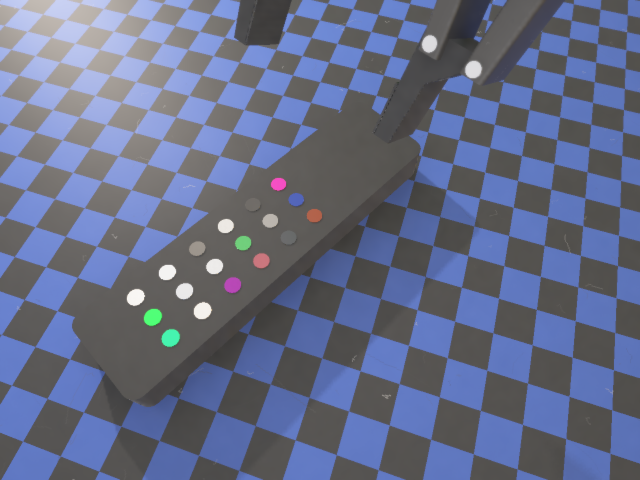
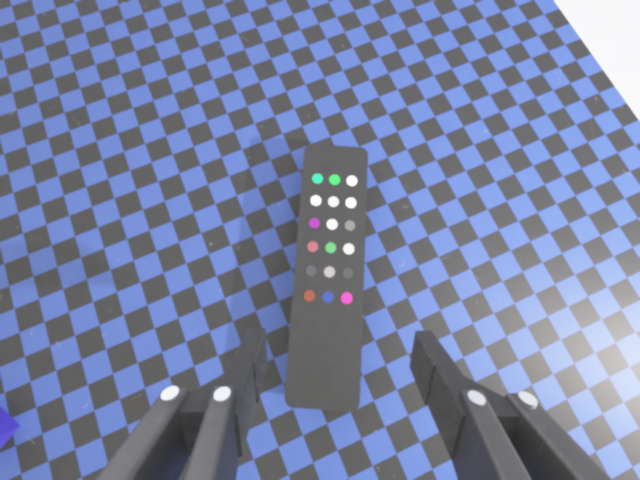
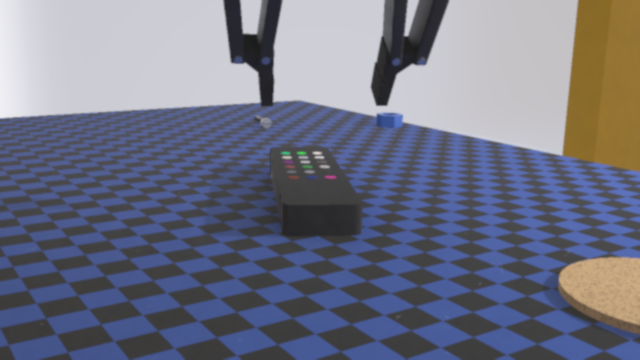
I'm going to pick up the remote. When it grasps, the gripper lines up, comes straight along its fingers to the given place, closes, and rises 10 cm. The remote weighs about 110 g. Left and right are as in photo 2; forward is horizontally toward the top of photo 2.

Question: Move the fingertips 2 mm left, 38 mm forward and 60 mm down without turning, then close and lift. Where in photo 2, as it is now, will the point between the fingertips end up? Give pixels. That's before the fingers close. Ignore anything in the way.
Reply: (328, 268)

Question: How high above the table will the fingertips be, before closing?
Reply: 13 mm

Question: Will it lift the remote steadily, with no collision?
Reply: Yes.

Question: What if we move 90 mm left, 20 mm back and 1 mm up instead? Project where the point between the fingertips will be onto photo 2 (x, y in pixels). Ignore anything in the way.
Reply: (117, 400)

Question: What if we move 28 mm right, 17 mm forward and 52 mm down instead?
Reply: (377, 301)

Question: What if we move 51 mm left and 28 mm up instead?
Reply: (188, 367)
